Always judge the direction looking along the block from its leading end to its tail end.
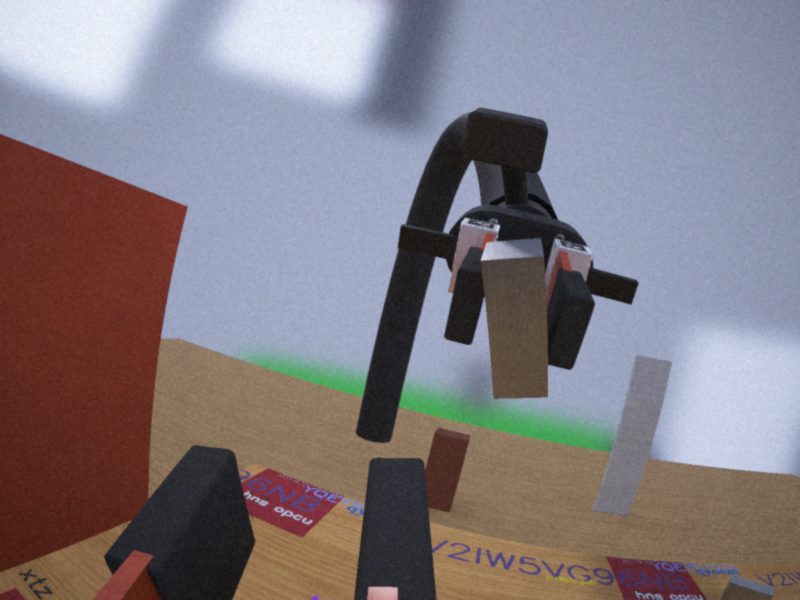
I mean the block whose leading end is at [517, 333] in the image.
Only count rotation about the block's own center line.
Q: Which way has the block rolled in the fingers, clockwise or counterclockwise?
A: counterclockwise
